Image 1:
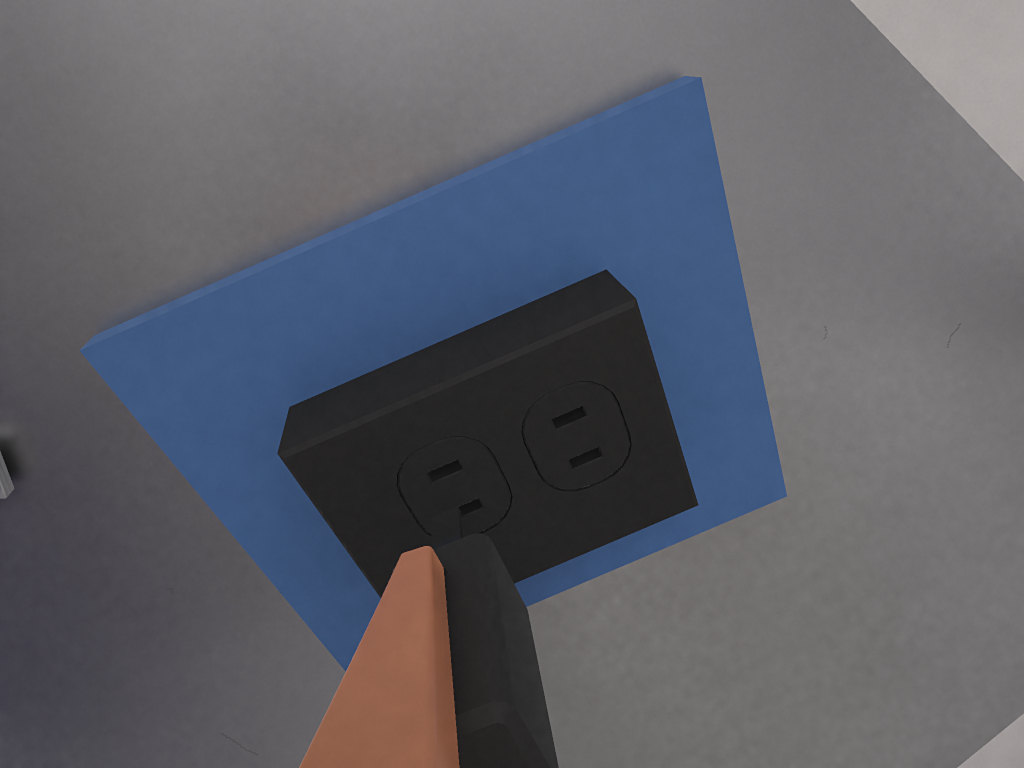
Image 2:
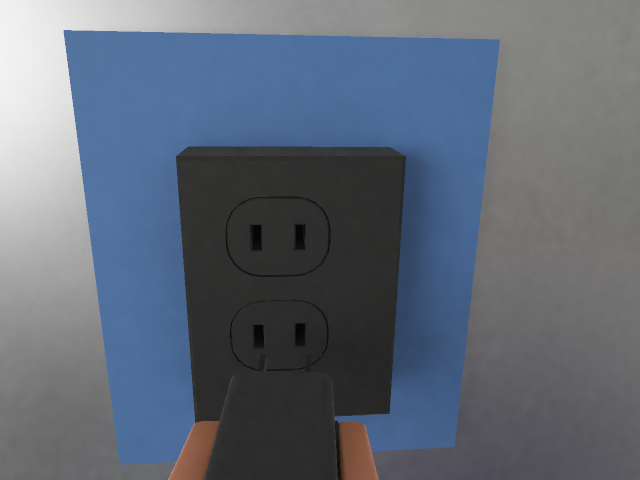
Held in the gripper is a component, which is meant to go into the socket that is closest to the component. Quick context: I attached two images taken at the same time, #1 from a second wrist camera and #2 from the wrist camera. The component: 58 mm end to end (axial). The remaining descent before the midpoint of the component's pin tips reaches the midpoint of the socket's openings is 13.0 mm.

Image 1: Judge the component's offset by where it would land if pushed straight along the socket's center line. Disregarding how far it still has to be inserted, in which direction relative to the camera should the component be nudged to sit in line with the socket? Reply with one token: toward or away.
toward

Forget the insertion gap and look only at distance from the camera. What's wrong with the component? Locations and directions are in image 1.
Too far from the camera.
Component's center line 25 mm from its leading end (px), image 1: x=463, y=616
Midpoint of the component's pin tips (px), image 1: x=457, y=534
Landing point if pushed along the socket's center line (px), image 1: x=452, y=499
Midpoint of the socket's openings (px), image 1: x=455, y=491
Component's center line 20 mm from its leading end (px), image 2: x=281, y=408
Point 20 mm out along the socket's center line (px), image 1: x=465, y=548
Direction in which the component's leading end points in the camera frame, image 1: [-0.12, -0.40, 0.91]
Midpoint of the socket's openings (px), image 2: x=279, y=336

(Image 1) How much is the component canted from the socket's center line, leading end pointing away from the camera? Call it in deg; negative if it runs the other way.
4

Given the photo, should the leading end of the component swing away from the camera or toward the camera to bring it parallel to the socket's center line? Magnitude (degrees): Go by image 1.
Toward, 4°
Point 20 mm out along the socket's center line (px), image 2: x=280, y=371
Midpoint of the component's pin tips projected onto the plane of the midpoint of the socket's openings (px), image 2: x=285, y=340
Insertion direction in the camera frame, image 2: [-0.09, -0.30, 0.95]
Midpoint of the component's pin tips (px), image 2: x=286, y=363

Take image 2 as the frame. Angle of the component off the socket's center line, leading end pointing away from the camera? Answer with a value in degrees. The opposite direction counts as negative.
-2

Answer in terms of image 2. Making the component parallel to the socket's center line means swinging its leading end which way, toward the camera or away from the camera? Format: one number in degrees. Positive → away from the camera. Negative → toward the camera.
2
